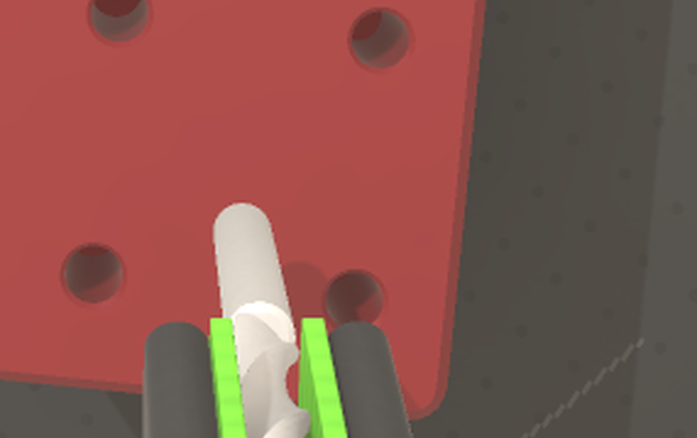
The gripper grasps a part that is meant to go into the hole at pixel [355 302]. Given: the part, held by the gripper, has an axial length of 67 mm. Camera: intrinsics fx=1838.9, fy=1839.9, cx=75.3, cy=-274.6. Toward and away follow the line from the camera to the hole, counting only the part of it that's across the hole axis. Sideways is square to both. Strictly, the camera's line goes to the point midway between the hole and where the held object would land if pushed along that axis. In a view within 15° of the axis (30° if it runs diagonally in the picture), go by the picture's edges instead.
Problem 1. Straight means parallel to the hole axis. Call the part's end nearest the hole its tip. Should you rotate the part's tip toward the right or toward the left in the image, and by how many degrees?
Toward the left, 2°
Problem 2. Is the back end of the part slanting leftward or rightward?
It slants leftward.
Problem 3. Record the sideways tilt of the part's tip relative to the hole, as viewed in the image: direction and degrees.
Right, 2°
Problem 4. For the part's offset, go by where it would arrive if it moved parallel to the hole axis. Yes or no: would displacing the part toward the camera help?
No
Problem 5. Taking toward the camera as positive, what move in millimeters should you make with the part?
-14.2 mm
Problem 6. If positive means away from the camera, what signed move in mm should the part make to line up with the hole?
+14.2 mm
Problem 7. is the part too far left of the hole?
yes
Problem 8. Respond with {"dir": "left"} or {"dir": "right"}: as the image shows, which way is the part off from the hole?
{"dir": "left"}
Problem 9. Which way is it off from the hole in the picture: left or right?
Left
